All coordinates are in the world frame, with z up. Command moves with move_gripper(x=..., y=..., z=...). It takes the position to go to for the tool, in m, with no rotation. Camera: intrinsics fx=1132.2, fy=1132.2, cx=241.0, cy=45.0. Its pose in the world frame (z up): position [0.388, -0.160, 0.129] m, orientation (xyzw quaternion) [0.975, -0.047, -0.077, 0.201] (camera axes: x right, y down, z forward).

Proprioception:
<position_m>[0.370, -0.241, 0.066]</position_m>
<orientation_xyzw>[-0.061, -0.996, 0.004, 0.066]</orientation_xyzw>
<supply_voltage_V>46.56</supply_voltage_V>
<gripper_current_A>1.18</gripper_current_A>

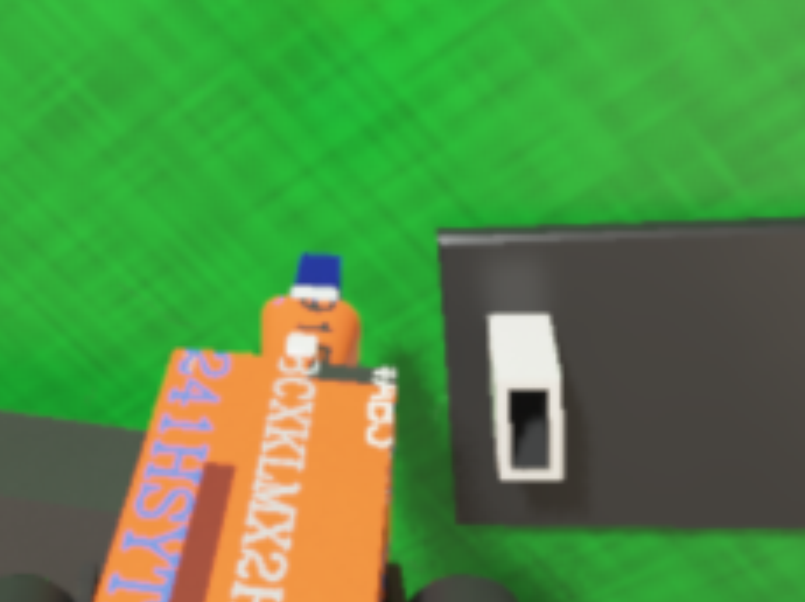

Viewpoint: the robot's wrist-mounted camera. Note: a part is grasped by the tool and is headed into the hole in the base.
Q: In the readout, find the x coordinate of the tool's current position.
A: 0.370 m

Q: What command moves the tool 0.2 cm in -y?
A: move_gripper(x=0.370, y=-0.243, z=0.066)

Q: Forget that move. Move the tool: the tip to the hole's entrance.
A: move_gripper(x=0.393, y=-0.265, z=0.063)
